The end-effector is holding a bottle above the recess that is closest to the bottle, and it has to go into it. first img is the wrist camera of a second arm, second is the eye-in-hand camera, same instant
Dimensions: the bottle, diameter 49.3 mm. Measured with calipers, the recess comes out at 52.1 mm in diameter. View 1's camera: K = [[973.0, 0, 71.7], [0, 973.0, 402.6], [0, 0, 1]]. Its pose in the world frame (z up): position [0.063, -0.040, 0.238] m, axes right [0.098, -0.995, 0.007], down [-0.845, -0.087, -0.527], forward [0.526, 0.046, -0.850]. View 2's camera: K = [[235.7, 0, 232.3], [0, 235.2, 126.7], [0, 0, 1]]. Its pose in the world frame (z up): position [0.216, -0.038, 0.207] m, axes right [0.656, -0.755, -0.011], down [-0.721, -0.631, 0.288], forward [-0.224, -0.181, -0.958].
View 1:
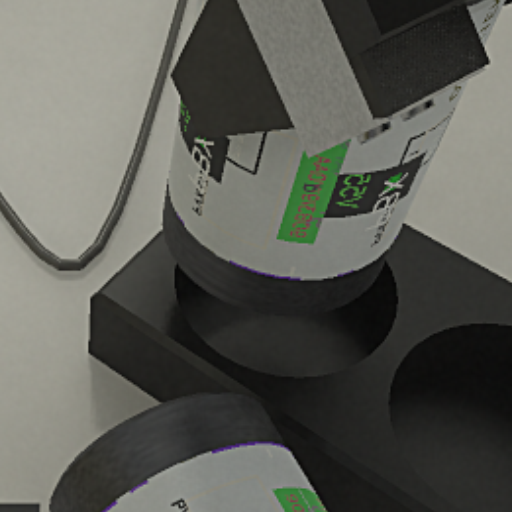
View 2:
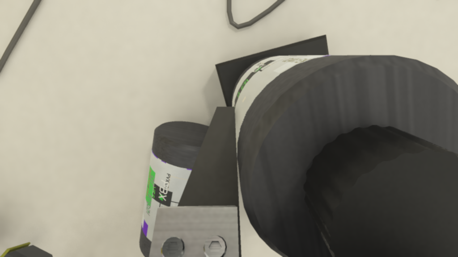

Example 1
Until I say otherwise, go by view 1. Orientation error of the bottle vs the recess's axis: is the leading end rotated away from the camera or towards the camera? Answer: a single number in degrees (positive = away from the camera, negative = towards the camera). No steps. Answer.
-2

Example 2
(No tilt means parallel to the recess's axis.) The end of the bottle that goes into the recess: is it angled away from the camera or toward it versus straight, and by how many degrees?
Toward the camera, 2°

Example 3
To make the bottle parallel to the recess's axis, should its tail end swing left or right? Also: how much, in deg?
left, 1 degree
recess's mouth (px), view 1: (285, 284)
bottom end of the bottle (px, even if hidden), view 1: (272, 234)
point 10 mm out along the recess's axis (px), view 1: (293, 256)
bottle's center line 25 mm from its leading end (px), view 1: (298, 147)
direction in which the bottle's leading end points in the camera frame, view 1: [-0.04, 0.54, 0.84]
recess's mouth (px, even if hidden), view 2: (276, 104)
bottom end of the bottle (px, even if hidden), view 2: (275, 101)
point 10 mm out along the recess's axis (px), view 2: (279, 107)
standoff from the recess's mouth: 16 mm
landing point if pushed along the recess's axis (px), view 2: (271, 96)
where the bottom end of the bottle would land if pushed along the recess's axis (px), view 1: (260, 278)

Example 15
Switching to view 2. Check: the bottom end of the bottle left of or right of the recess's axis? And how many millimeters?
left, 4 mm

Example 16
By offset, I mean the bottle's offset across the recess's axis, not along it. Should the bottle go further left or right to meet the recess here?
right
